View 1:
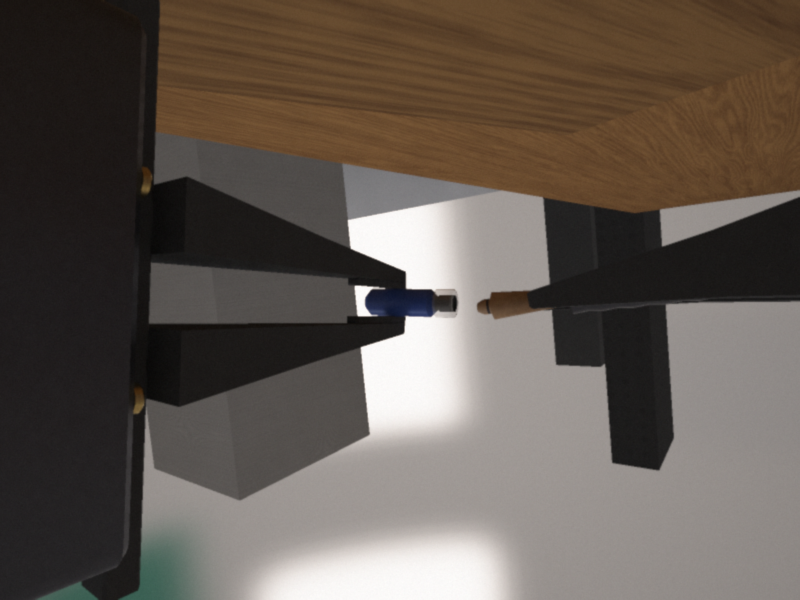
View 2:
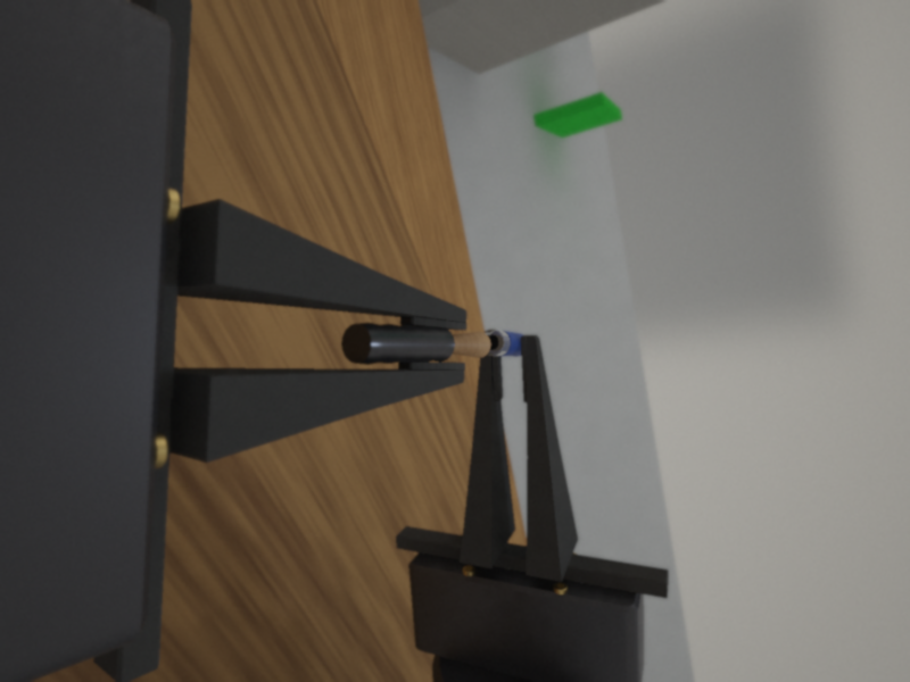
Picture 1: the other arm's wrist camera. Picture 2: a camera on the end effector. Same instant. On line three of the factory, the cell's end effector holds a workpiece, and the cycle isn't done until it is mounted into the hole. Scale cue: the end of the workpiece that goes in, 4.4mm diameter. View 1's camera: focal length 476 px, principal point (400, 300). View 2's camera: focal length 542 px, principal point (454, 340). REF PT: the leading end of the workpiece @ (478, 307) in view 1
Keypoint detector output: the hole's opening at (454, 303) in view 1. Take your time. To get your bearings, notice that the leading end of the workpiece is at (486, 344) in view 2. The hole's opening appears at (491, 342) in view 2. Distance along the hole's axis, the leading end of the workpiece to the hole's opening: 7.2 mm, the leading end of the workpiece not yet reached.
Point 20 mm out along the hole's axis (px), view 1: (523, 305)
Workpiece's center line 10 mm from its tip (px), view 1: (512, 303)
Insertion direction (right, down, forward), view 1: [-0.92, -0.02, 0.40]
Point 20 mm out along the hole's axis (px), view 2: (467, 340)
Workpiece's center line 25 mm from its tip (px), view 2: (441, 344)
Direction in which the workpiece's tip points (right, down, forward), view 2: [0.53, 0.01, 0.85]
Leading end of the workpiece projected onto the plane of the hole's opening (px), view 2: (494, 345)
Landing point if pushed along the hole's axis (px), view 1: (453, 307)
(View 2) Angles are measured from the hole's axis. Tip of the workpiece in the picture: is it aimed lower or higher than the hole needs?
higher
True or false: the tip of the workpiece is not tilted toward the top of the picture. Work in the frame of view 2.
False
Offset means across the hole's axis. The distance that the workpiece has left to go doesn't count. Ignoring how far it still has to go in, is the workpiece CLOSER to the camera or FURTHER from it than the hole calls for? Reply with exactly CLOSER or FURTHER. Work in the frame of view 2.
CLOSER
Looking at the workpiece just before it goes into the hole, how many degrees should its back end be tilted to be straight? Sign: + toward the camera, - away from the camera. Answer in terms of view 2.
+8°
